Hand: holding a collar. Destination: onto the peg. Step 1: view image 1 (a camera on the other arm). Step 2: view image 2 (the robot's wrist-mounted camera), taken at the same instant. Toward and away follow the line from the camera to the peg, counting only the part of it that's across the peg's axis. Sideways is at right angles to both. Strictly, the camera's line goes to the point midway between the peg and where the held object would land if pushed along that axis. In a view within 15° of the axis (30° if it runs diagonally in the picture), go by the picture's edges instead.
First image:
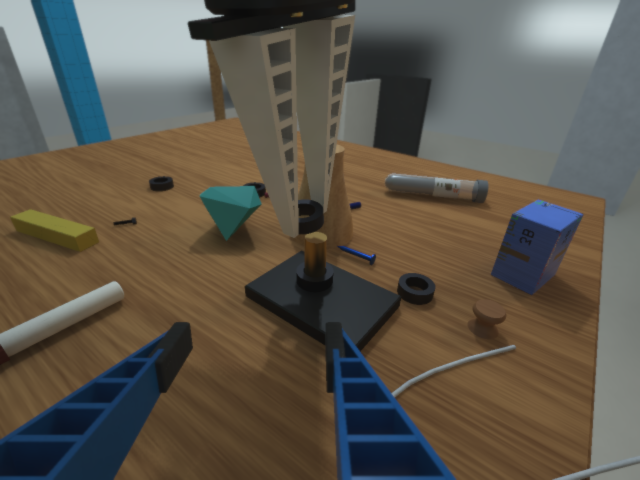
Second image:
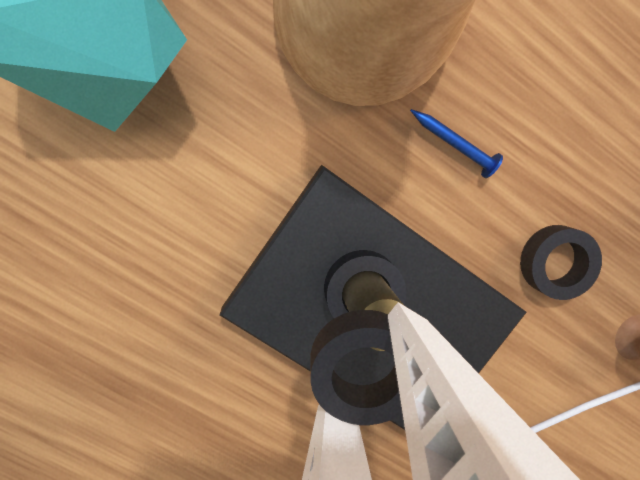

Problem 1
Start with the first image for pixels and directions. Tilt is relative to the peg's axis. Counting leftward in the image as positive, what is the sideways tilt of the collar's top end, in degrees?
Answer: 5°
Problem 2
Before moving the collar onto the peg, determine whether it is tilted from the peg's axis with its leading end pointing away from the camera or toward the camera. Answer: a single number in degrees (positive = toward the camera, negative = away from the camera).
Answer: -7
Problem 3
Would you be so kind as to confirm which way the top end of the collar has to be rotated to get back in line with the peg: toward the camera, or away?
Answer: Away
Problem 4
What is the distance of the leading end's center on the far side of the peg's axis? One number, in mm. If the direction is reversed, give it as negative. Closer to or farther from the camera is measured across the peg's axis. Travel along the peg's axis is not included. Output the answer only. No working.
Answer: -2.8
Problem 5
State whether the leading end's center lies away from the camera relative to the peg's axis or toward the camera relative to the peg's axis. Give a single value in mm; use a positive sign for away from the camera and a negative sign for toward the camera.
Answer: -2.8
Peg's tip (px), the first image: (316, 237)
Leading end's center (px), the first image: (303, 222)
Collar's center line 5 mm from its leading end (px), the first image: (302, 216)
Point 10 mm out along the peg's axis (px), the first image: (316, 224)
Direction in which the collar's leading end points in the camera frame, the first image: [0.05, 0.79, 0.61]
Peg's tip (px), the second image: (385, 325)
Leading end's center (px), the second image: (363, 356)
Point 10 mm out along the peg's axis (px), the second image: (393, 338)
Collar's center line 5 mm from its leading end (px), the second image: (365, 367)
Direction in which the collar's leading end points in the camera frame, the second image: [-0.01, -0.32, 0.95]
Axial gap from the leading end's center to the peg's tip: 13.1 mm
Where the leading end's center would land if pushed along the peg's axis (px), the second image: (355, 337)
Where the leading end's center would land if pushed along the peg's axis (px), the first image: (303, 239)
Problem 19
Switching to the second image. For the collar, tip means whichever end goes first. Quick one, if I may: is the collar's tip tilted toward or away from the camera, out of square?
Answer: Toward
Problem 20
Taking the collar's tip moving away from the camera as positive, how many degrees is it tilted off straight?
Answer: -5°
